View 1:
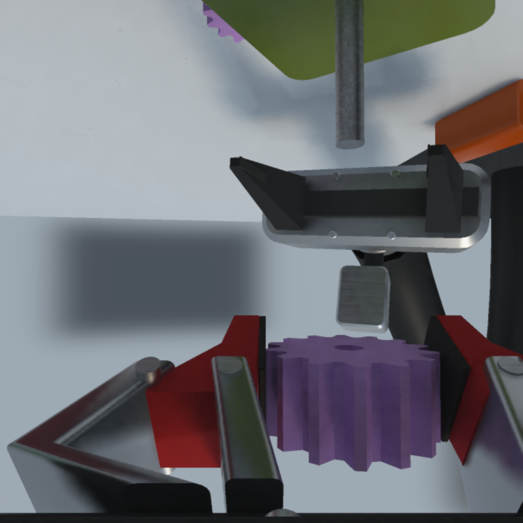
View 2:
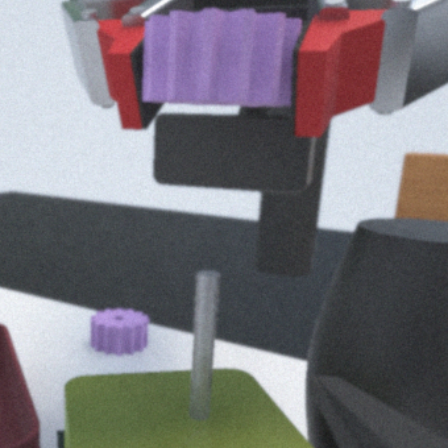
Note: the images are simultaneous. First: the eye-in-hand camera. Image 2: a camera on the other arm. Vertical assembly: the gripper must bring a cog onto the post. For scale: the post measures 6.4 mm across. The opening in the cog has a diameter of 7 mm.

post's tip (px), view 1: (349, 144)
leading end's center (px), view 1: (348, 347)
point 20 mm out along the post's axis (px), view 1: (350, 232)
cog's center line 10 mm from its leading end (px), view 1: (348, 390)
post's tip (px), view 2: (208, 273)
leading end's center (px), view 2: (217, 103)
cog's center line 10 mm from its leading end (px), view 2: (220, 61)
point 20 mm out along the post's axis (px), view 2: (213, 204)
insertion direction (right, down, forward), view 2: [-0.03, 0.96, 0.29]
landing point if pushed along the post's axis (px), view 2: (206, 276)
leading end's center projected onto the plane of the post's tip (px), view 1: (347, 149)
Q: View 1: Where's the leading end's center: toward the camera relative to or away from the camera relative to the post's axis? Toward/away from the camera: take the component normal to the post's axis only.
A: away
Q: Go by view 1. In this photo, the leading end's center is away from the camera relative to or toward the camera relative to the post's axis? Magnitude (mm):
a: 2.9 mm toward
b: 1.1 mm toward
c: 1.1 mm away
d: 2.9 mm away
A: d
